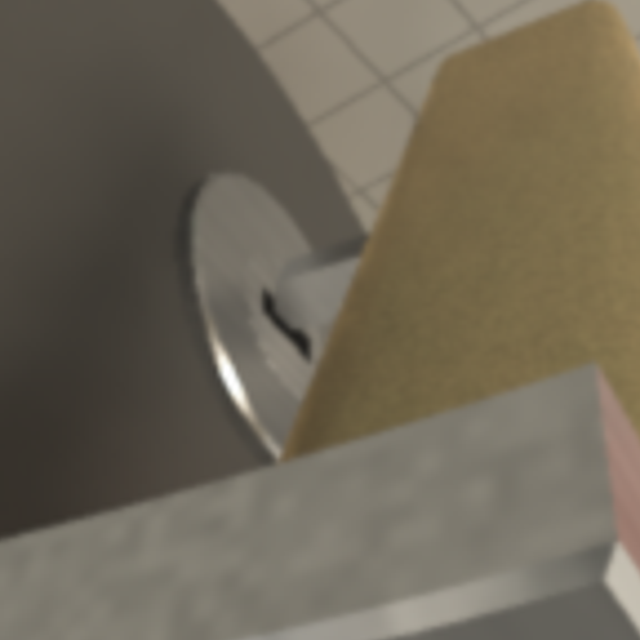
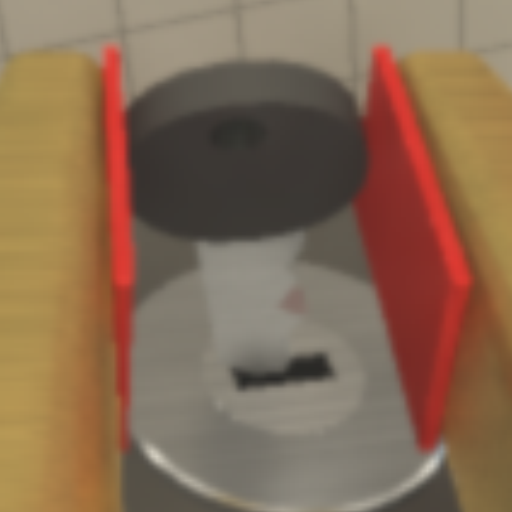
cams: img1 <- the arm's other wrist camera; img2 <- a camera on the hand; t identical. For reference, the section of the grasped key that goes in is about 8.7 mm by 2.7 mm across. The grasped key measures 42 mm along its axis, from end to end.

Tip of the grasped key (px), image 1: x=287, y=308
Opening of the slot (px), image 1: x=286, y=326
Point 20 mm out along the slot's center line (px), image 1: x=483, y=251
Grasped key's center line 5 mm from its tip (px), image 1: x=327, y=297
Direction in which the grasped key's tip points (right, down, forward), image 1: [-0.78, 0.33, 0.54]
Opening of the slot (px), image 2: x=282, y=371
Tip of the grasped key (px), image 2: x=267, y=358
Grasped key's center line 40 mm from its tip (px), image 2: x=233, y=102
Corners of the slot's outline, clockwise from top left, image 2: x=228, y=364, x=325, y=352, x=337, y=378, x=237, y=391
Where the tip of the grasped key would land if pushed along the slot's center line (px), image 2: x=266, y=365
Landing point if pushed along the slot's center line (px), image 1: x=280, y=311
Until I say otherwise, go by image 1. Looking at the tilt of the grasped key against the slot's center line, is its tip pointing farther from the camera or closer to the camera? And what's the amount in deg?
Farther, 21°
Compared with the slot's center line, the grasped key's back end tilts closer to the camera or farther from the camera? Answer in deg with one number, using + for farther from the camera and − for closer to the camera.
-21
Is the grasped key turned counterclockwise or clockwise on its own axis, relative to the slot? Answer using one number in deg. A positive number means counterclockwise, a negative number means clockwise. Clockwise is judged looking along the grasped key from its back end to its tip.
-9
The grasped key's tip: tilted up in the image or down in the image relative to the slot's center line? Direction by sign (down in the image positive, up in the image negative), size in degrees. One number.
-3
